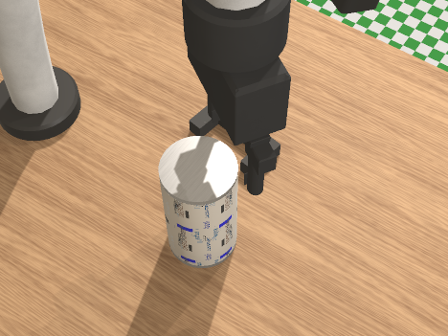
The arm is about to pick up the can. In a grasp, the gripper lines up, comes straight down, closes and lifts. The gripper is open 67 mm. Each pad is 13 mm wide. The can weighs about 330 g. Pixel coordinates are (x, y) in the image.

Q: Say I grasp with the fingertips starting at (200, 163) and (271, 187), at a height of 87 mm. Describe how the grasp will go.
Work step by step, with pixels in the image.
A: Way in: a finger hits the can at (201, 136).
Answer: A finger hits the can on the way in.
